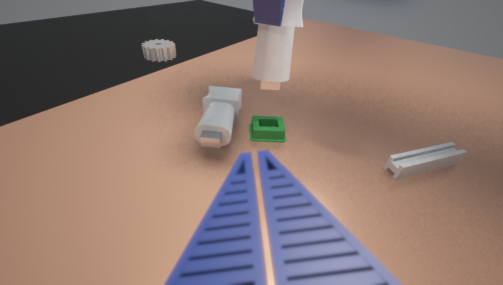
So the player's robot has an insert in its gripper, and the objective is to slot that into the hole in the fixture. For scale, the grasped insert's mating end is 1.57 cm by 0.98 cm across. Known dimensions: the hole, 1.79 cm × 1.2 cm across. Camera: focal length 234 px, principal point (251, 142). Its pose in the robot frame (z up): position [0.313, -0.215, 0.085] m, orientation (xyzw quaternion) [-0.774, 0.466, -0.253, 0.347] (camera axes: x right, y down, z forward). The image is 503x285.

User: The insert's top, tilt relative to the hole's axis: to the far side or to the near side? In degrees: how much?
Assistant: far side, 4 deg
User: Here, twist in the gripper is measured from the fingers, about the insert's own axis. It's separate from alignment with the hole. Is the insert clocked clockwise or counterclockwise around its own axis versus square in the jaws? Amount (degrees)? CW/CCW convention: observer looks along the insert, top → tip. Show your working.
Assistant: Across its tip, its midline runs from (260, 87) to (278, 87)
Square in the fingers, that would run from (260, 85) to (278, 89)
So it's rolled about 20° counterclockwise
Answer: counterclockwise, 20 deg
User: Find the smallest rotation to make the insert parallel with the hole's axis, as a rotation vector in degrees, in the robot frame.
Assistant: [2, -4, 0]
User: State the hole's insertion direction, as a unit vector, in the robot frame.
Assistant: [0.00, 0.00, -1.00]
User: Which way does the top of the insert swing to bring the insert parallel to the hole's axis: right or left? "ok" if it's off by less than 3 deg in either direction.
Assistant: ok
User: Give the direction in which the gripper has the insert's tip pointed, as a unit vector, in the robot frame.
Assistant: [-0.07, -0.03, -1.00]
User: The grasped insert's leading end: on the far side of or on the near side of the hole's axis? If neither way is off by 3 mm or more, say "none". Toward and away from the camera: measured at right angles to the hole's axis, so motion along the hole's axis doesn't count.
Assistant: far side
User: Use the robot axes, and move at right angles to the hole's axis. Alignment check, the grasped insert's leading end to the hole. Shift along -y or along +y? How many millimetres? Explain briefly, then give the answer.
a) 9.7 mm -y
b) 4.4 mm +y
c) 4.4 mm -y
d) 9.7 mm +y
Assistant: Move right ≈ 3.2 mm, along [0.32, -0.95, 0.00]
Move to the far side ≈ -4.2 mm, along [0.95, 0.32, 0.00]
y: 3.2 × -0.95 + -4.2 × 0.32 = -4.4 mm
Answer: c
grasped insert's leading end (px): (269, 87)
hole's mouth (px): (268, 122)
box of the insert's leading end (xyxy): [260, 85, 278, 90]
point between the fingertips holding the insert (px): (273, 19)
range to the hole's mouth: 21.6 cm
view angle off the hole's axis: 56 deg
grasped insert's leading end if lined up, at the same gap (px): (273, 90)
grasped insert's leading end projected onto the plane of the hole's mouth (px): (265, 119)
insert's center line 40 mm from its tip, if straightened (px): (275, 37)
